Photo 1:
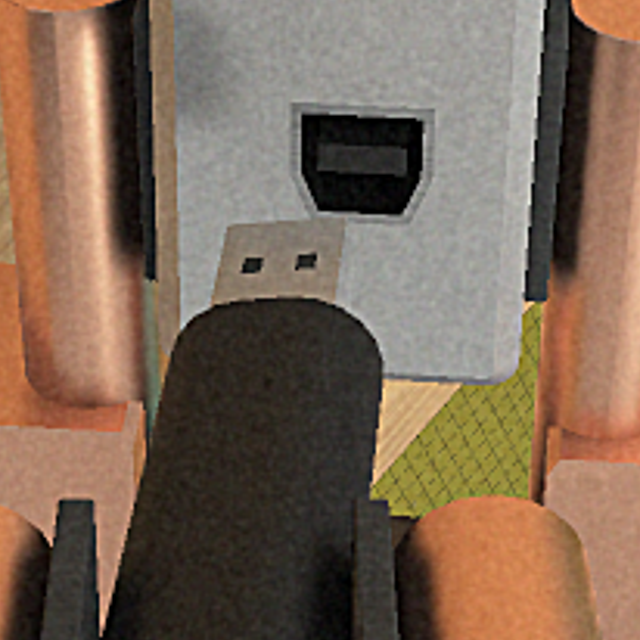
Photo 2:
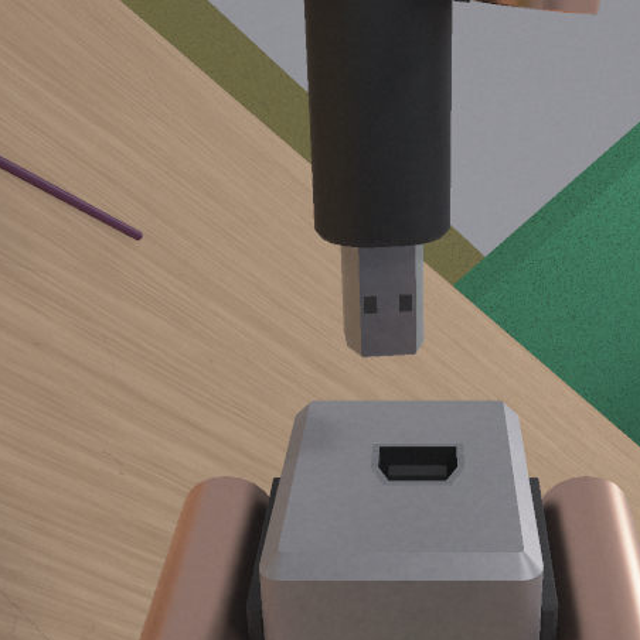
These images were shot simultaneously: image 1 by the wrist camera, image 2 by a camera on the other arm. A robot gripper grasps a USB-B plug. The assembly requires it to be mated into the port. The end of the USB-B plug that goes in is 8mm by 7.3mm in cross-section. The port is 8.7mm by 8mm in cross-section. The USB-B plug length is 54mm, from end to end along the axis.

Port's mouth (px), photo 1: [361, 165]
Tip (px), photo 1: [295, 265]
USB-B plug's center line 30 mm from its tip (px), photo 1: [246, 540]
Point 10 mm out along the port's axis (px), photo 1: [350, 236]
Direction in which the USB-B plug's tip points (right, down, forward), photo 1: [0.08, -0.58, 0.81]
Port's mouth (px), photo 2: [417, 463]
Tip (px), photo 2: [384, 343]
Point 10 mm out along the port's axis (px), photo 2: [417, 381]
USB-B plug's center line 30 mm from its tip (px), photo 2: [379, 43]
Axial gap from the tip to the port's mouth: 14 mm
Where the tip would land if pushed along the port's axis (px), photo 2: [387, 463]
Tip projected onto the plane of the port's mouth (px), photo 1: [314, 161]
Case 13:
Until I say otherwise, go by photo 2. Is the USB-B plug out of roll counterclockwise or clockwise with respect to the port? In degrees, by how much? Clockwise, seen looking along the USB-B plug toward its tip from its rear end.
Counterclockwise, 9°
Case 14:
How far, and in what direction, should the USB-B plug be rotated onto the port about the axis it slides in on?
9 degrees clockwise
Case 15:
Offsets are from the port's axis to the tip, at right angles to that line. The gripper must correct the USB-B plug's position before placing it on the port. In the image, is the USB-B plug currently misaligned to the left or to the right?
To the left
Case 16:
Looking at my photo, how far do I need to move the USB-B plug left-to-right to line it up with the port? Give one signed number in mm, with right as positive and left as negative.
+3 mm
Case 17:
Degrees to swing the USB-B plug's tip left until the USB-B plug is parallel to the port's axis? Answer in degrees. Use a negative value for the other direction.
0
